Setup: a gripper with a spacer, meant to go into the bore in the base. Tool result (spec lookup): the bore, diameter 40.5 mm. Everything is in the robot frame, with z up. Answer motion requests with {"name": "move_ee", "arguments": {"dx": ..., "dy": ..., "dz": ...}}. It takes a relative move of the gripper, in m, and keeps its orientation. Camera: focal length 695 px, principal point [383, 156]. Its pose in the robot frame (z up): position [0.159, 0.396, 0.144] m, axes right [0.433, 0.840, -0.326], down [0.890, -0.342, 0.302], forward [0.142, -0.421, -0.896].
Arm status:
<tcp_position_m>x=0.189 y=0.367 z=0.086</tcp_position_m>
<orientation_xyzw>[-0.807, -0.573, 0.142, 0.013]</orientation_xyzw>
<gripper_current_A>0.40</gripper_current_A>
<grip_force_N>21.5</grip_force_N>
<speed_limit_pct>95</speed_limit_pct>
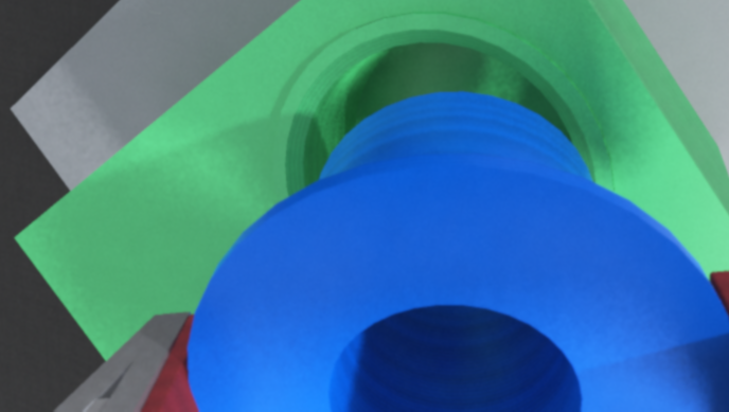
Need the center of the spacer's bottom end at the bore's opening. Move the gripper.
{"name": "move_ee", "arguments": {"dx": -0.003, "dy": -0.005, "dz": -0.008}}

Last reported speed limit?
95%

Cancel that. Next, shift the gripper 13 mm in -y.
{"name": "move_ee", "arguments": {"dx": 0.000, "dy": -0.013, "dz": 0.000}}
